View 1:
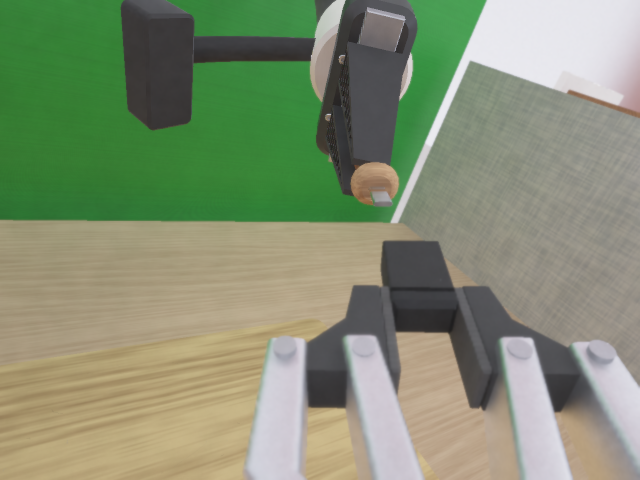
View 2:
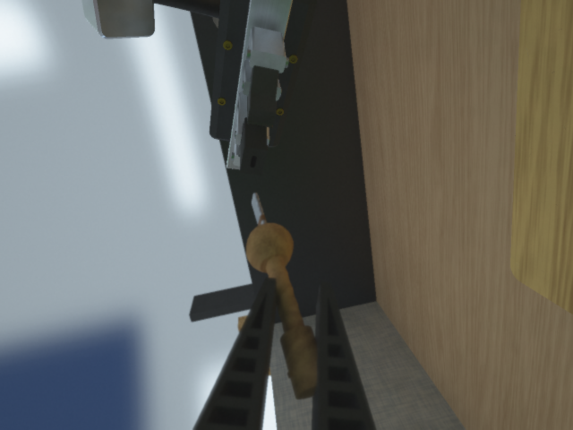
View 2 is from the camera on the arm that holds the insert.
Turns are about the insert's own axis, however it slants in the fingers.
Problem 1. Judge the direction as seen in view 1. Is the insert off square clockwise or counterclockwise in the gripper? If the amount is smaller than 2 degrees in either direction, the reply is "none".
Counterclockwise
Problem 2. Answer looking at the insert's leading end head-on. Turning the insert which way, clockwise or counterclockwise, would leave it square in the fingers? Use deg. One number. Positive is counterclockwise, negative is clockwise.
-13
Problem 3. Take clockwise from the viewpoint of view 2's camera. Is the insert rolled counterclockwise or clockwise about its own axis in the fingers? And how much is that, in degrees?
13 degrees clockwise
